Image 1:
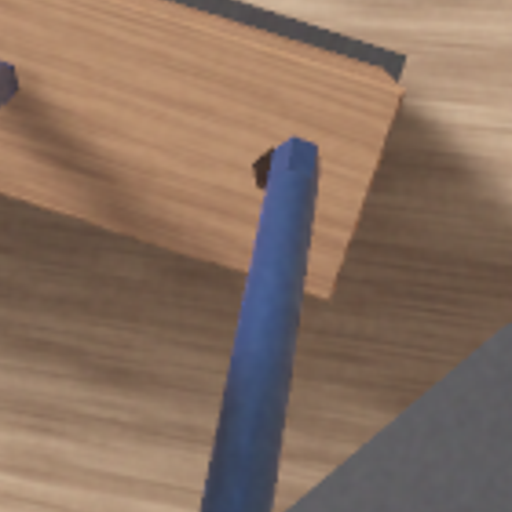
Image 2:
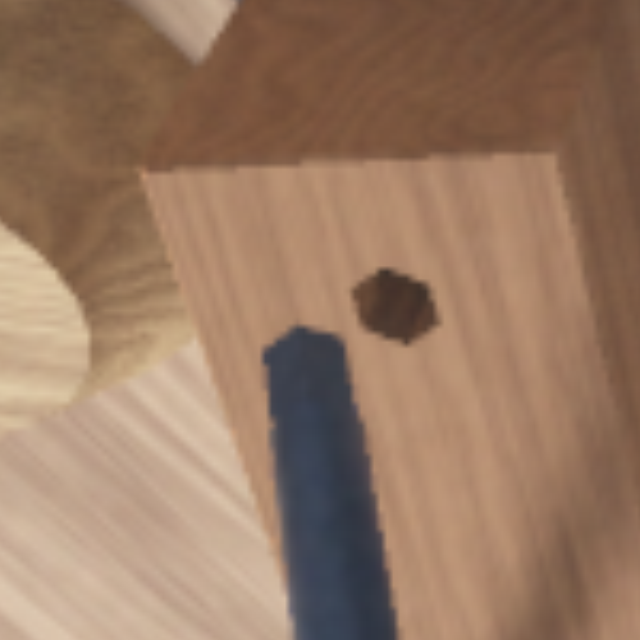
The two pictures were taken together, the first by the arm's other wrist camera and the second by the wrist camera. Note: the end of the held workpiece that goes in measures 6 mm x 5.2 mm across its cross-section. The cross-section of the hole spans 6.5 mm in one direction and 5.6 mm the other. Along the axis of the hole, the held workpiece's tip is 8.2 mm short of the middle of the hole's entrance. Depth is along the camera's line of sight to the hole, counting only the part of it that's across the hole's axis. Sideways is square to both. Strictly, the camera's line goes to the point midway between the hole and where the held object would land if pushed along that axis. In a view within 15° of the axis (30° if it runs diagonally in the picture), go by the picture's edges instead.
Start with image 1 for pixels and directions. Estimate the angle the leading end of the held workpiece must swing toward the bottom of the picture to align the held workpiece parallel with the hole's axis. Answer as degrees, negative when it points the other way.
18
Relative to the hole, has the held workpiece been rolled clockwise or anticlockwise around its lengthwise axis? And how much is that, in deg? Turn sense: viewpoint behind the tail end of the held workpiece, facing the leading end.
3 deg clockwise
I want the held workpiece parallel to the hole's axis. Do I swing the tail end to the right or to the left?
Right
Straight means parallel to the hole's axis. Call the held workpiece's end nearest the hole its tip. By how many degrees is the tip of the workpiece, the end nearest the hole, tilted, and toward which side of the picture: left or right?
6° to the right
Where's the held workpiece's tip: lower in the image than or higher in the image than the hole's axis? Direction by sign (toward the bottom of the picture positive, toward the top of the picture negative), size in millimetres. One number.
-3.3
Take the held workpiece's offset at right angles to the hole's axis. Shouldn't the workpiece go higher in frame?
No
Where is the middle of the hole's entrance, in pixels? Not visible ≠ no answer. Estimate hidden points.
(276, 171)
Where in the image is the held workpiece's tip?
(297, 156)
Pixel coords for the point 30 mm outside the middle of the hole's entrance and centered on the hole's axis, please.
(284, 214)
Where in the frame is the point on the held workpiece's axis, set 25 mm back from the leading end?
(280, 256)
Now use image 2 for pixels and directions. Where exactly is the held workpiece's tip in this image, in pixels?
(307, 359)
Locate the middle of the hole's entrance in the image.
(395, 306)
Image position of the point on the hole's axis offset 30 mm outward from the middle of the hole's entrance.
(280, 564)
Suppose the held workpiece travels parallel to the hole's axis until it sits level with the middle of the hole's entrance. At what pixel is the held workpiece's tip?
(337, 295)
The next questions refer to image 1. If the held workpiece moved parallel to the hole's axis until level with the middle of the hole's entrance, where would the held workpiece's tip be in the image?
(294, 147)
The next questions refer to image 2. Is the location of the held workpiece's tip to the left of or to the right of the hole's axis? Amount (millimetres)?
3.8 mm left
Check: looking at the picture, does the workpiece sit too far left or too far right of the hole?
Too far left
